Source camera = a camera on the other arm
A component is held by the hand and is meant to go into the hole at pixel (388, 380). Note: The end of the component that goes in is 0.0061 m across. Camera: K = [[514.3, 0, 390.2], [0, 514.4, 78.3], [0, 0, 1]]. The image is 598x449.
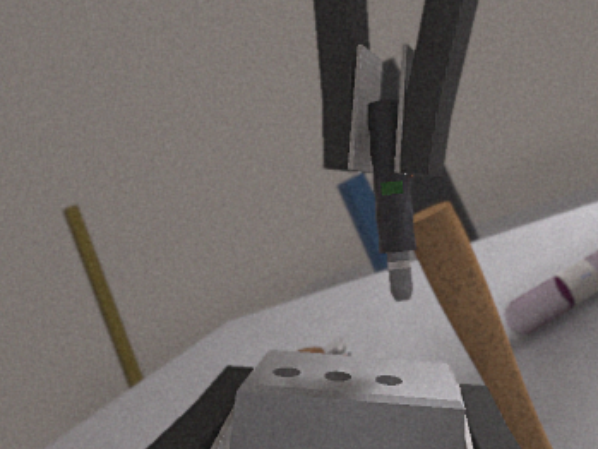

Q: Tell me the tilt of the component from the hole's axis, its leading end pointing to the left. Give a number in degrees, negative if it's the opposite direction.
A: -10
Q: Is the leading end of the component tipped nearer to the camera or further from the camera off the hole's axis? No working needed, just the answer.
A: nearer
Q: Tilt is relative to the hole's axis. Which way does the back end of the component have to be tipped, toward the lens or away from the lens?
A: Toward the lens
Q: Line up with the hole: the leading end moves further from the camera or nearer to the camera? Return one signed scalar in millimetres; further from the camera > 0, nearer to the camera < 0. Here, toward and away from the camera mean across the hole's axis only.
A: -4.3
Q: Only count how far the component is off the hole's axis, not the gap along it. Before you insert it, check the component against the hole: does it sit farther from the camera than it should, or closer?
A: Farther
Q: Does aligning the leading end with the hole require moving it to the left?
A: yes
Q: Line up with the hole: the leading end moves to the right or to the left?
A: left
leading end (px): x=402, y=300
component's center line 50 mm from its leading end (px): x=384, y=114
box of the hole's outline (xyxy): [374, 375, 402, 385]
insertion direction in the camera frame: [-0.07, 0.97, -0.22]
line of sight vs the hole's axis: 72 degrees
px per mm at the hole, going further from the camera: 1.4
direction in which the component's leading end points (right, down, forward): [0.10, 0.95, -0.28]
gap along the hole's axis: 17.9 mm
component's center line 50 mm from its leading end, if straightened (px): x=414, y=112
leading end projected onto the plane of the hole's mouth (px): x=398, y=375
